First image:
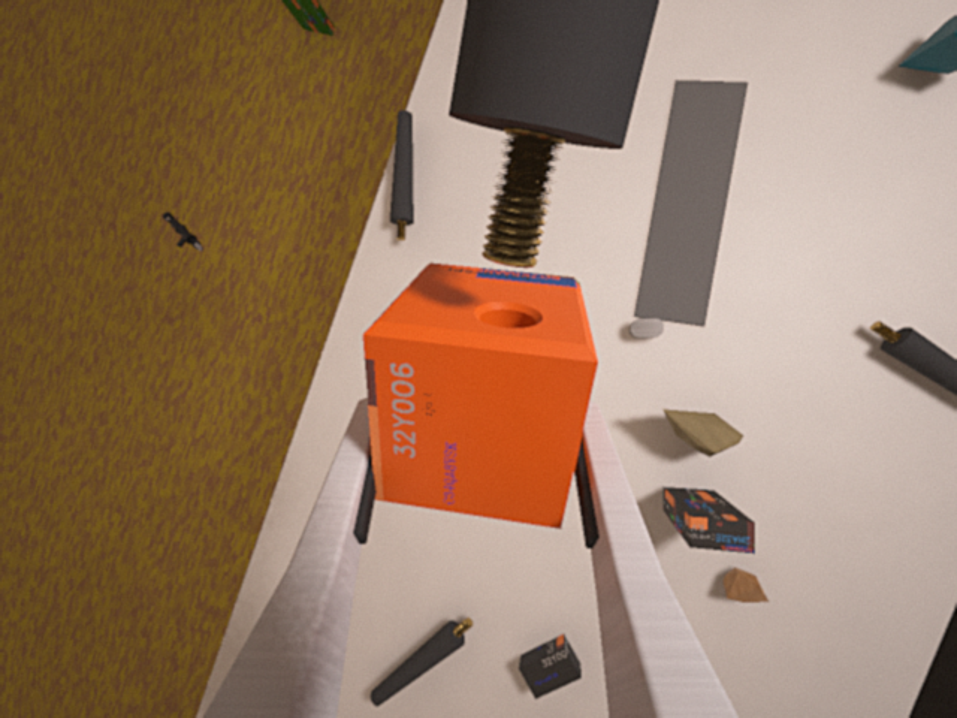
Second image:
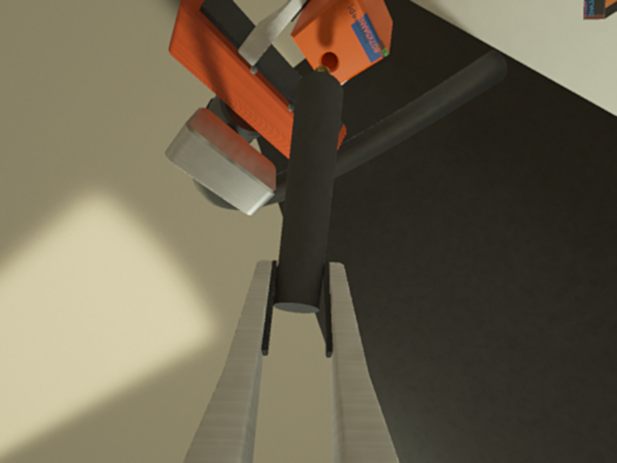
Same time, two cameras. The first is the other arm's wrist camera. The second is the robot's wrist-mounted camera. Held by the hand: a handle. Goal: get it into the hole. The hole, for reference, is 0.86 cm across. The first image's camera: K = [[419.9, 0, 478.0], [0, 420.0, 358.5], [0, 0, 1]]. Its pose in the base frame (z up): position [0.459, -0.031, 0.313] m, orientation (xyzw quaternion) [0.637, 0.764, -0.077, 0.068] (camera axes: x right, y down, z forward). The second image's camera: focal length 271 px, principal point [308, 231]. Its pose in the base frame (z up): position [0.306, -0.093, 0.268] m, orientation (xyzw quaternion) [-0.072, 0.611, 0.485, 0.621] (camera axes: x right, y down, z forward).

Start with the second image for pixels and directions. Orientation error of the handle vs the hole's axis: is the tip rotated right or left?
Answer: left

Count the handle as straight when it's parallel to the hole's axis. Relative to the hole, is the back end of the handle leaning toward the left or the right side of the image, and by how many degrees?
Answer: Toward the right side, 7 degrees

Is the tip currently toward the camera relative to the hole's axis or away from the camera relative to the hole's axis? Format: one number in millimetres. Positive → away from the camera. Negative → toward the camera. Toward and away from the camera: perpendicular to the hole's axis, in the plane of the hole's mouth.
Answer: +1.3

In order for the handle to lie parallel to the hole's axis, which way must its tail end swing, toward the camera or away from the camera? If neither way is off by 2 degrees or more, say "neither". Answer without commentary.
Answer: neither

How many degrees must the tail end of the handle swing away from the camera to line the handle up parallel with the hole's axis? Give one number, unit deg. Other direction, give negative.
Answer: -1

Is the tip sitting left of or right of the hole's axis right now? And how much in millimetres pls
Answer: left, 1.7 mm

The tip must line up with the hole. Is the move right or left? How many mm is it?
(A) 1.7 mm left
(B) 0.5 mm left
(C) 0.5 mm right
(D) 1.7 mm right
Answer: D
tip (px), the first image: [508, 260]
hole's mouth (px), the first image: [508, 314]
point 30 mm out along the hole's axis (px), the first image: [532, 77]
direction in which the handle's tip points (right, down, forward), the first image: [-0.17, 0.89, 0.42]
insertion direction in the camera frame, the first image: [-0.06, 0.88, 0.47]
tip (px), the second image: [321, 73]
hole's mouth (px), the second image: [329, 62]
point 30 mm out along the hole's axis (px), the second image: [317, 99]
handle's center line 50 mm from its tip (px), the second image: [313, 151]
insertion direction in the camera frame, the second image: [0.21, -0.85, 0.49]
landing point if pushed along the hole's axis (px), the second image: [325, 63]
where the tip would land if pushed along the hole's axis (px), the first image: [503, 319]

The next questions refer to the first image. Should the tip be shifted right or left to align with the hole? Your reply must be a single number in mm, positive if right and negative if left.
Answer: +0.7

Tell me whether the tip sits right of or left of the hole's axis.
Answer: left
